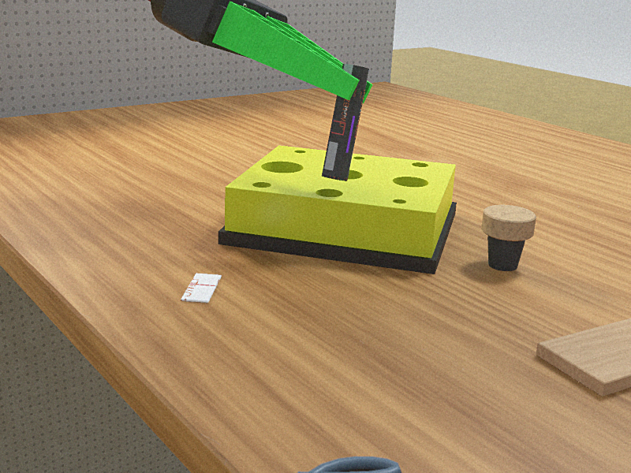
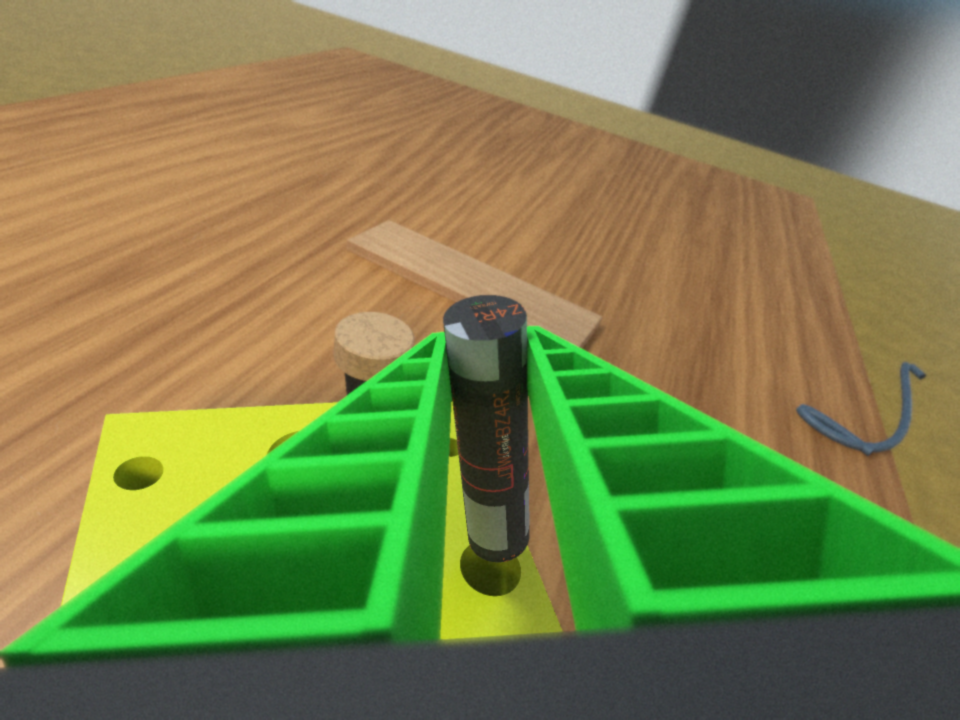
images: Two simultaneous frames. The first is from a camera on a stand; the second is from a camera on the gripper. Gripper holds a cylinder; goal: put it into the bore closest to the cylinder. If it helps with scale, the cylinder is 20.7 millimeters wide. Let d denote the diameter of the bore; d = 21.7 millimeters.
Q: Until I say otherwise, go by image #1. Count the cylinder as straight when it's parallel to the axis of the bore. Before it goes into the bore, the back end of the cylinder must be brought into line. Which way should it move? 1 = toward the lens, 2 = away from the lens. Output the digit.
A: 1
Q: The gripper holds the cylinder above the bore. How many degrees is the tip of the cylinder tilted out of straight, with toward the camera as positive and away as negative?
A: +13°
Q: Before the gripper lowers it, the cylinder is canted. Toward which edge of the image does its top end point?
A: Right
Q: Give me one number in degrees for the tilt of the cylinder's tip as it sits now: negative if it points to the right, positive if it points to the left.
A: +8°
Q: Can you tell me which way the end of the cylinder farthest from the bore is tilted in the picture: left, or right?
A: Right
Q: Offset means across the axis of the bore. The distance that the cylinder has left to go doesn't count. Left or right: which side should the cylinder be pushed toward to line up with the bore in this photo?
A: left
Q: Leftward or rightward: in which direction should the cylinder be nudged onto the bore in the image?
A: Leftward
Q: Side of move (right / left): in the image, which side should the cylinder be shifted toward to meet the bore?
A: Left
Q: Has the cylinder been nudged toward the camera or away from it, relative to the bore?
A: Toward it
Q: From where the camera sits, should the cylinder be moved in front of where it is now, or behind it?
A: behind
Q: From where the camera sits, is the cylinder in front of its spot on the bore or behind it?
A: in front
